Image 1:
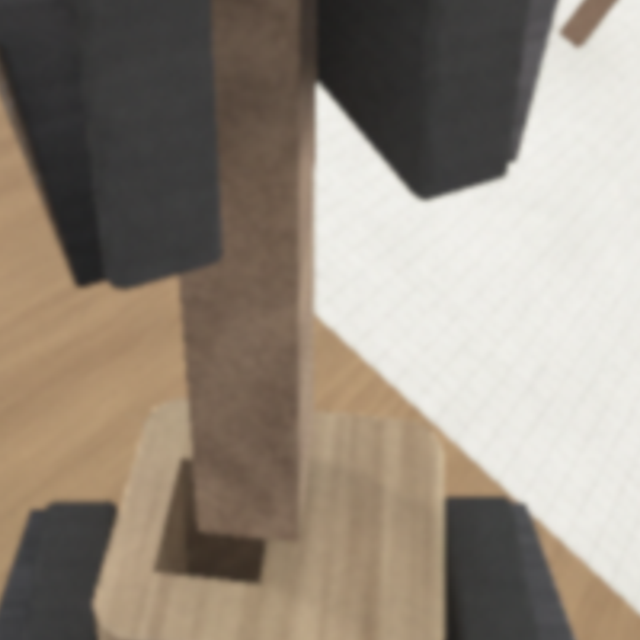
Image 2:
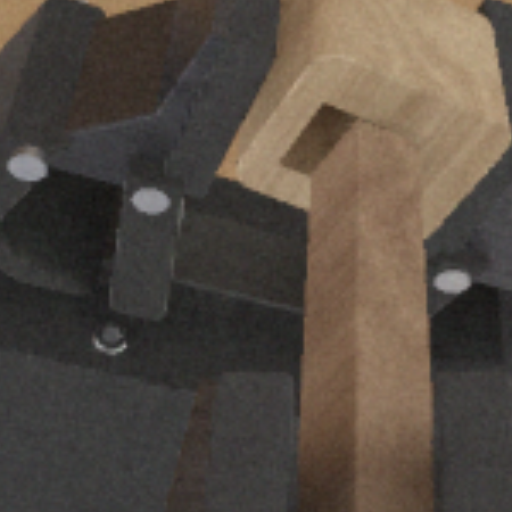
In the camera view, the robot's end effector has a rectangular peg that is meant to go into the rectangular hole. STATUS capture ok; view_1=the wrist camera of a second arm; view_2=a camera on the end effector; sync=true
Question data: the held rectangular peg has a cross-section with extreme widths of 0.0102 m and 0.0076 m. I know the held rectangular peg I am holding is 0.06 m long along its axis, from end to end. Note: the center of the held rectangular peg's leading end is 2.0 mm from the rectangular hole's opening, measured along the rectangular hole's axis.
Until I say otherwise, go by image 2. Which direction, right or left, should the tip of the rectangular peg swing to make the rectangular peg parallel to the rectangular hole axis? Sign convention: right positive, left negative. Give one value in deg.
-1
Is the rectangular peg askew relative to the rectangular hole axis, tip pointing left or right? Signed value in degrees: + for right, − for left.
1
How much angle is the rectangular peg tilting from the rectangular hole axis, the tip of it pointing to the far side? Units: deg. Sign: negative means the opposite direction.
-1
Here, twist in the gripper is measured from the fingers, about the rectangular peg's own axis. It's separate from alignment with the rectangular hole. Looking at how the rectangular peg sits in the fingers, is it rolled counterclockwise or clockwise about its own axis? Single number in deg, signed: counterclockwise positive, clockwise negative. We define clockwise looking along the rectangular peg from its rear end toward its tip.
-31
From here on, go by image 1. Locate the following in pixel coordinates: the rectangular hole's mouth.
(218, 517)
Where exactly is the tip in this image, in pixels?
(258, 482)
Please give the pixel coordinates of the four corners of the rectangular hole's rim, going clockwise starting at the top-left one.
(180, 457), (278, 467), (260, 584), (152, 572)
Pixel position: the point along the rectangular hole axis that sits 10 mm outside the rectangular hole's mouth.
(214, 429)
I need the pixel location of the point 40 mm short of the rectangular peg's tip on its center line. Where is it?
(244, 51)
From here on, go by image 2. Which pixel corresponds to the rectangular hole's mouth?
(331, 146)
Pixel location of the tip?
(364, 157)
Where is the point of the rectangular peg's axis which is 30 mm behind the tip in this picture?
(364, 404)
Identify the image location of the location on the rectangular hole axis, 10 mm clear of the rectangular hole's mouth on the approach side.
(332, 215)
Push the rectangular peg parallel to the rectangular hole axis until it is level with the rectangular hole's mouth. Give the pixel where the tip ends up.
(363, 144)
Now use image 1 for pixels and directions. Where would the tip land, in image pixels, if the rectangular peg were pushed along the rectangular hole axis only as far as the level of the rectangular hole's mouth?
(258, 499)
